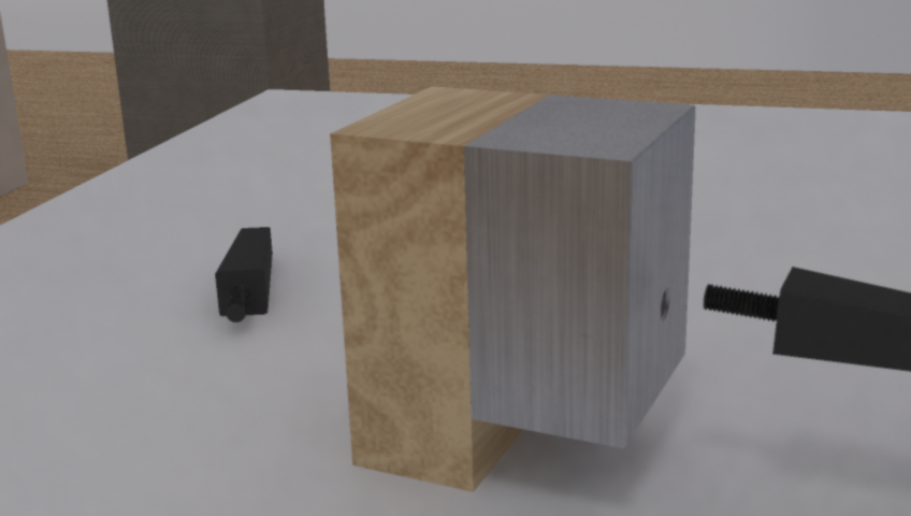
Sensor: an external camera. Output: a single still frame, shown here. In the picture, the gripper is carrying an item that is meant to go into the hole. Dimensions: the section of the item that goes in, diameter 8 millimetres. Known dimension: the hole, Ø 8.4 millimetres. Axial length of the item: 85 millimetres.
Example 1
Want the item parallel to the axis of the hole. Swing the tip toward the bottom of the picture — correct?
Yes

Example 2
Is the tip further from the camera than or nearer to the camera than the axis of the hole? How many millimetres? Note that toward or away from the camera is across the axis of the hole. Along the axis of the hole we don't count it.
Nearer, 2 mm

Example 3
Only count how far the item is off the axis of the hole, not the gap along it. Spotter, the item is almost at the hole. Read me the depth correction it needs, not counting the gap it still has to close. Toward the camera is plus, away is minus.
-2 mm
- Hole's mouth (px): (665, 304)
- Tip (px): (706, 296)
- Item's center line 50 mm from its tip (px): (888, 328)
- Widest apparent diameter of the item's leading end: 27 px
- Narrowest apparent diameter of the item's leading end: 5 px
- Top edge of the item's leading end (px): (708, 283)
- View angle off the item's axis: 79°
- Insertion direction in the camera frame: [-0.91, -0.12, 0.40]
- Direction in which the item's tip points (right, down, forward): [-0.91, -0.16, 0.39]
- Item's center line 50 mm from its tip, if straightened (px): (889, 321)
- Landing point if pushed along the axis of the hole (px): (665, 291)
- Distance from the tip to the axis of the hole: 4 mm
